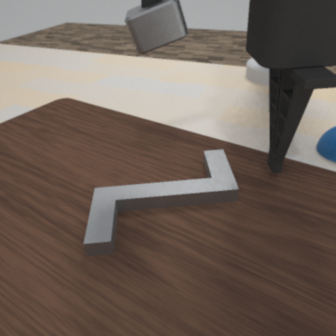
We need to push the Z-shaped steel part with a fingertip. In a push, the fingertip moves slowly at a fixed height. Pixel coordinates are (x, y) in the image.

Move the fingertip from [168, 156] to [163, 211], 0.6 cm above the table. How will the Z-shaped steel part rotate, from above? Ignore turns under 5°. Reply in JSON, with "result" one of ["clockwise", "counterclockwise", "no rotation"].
{"result": "no rotation"}
